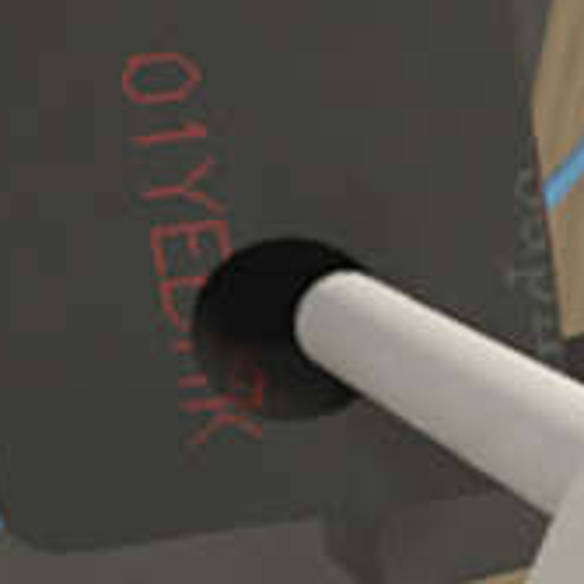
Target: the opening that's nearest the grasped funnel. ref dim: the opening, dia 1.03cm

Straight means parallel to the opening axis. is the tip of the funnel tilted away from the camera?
yes
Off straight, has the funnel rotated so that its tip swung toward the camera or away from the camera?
Away from the camera
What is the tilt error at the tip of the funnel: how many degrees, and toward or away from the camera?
6° away from the camera
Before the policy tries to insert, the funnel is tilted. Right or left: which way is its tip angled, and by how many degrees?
Left, 23 degrees
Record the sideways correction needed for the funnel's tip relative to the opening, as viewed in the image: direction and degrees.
Right, 23°
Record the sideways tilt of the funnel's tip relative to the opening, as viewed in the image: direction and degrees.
Left, 23°
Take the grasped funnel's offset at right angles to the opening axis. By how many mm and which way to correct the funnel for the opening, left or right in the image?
2.6 mm left
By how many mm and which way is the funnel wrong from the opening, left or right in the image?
2.6 mm right
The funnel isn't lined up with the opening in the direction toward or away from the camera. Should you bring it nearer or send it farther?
Farther
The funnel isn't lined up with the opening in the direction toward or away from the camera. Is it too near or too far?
Too near
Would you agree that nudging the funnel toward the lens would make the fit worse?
Yes
